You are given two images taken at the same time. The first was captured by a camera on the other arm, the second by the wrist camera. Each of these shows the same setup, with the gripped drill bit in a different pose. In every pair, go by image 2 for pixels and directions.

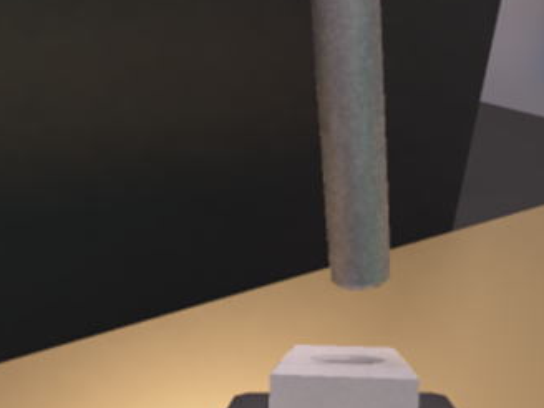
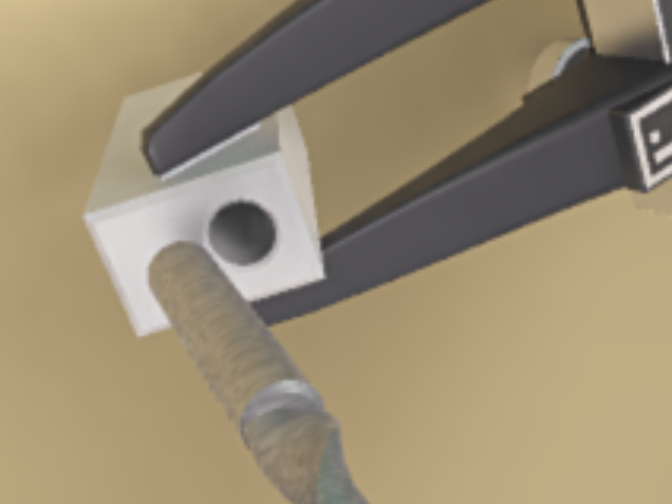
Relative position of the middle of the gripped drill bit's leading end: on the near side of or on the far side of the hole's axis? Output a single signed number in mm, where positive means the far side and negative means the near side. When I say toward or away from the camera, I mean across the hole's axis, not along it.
2.0
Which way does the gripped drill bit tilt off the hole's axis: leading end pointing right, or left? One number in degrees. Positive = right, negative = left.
-17
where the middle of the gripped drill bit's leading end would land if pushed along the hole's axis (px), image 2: (184, 241)

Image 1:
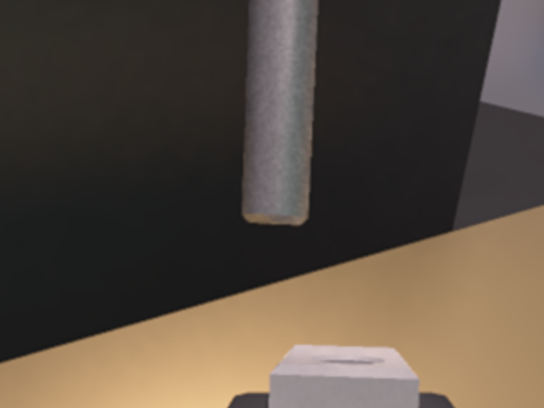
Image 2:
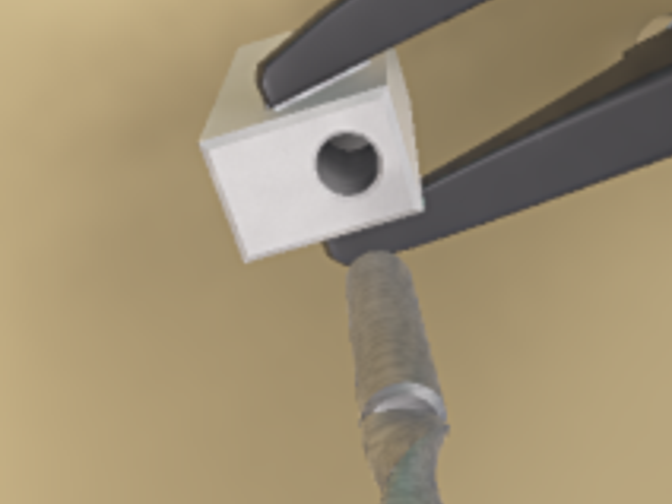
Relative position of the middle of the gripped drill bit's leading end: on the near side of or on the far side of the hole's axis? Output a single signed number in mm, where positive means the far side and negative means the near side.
11.7
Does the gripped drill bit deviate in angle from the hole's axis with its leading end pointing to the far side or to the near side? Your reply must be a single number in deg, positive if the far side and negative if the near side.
2
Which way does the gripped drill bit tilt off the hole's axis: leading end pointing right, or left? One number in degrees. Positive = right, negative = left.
-3
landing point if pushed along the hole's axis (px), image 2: (377, 231)
